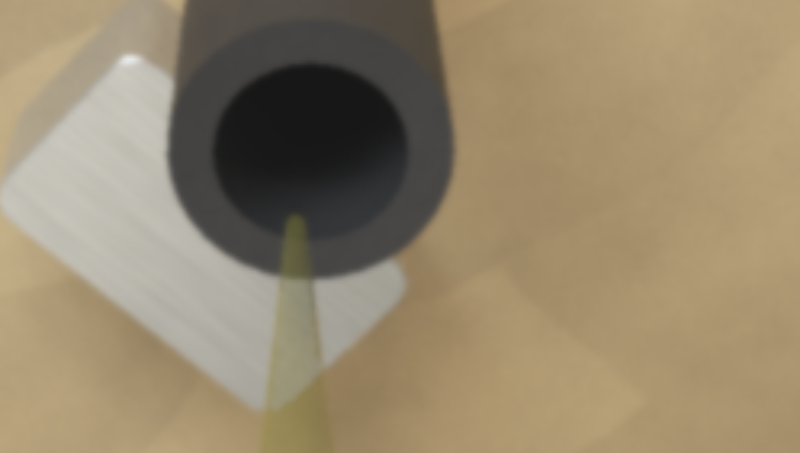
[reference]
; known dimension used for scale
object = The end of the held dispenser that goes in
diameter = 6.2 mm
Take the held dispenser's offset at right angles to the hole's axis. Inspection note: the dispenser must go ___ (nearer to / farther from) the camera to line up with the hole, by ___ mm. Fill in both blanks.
Nearer to, 2.3 mm
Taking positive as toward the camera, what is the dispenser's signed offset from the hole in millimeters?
-2.3 mm
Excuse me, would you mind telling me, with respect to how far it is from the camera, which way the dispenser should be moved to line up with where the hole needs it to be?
Nearer the camera
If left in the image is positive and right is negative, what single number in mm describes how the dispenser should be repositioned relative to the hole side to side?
-1.0 mm
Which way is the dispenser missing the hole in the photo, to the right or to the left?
It's missing it to the left.
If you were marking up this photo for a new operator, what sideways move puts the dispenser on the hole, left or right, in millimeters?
Right, 1.0 mm
